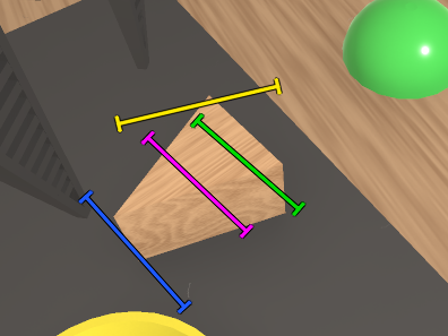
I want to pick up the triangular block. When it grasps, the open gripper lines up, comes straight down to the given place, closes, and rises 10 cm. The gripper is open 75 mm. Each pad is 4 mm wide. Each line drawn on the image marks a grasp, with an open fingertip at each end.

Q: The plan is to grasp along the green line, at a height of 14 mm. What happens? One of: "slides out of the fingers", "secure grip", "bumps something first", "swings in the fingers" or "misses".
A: secure grip
